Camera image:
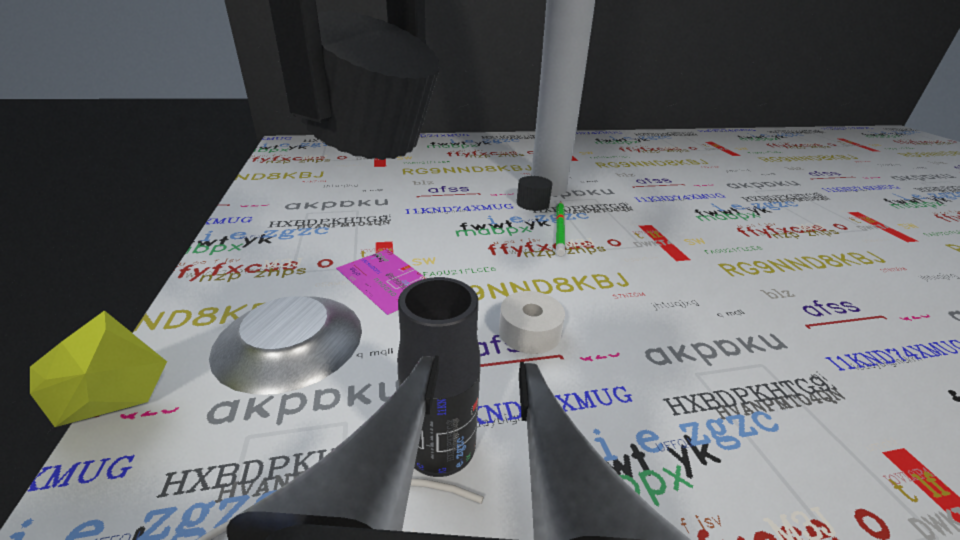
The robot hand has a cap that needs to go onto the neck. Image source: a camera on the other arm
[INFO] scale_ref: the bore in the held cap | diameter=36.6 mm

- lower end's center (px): (361, 123)
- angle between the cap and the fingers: 22°
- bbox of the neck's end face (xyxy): [399, 277, 477, 323]
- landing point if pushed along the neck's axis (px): (379, 296)
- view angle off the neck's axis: 53°
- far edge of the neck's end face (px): (435, 277)
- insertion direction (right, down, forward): [-0.04, 0.83, 0.55]

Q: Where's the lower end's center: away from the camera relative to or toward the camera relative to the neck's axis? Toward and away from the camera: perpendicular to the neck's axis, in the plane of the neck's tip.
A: away

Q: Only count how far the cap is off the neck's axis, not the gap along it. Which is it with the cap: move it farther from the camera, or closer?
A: Move it closer to the camera, 4.8 mm.

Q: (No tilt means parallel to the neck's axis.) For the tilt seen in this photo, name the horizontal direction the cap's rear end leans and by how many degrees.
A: Right, 16°

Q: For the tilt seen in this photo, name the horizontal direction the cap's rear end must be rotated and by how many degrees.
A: Left, 16°
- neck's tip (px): (438, 298)

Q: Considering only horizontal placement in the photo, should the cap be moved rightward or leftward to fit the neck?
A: It should be moved rightward.

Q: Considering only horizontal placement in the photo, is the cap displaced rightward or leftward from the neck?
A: It's displaced leftward.
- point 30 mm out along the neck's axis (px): (437, 239)
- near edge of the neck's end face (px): (442, 323)

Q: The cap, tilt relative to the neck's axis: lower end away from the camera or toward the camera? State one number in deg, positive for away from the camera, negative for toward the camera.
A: 15

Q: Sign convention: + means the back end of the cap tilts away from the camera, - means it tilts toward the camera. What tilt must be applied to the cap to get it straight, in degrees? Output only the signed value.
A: +15
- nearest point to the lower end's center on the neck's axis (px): (436, 127)
